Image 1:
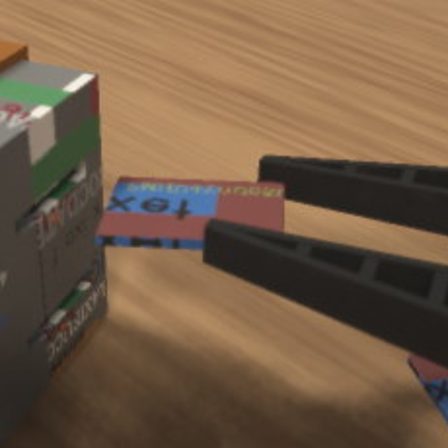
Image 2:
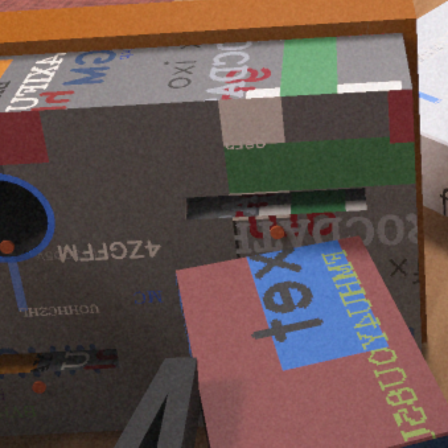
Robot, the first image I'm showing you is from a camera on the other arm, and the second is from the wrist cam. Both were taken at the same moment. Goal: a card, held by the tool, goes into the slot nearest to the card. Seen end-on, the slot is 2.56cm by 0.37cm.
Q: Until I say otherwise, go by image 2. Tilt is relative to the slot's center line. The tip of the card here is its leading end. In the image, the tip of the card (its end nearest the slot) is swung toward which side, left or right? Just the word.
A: left
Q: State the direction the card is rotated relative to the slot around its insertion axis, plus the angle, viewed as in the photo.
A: clockwise, 4°
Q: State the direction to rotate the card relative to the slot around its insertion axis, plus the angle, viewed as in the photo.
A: counterclockwise, 4°
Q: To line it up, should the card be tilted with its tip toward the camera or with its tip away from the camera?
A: Tilt it 4° with its tip toward the camera.
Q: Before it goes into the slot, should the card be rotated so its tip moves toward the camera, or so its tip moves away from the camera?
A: It should be rotated so its tip moves toward the camera.
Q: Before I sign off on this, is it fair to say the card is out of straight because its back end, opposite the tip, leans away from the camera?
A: No
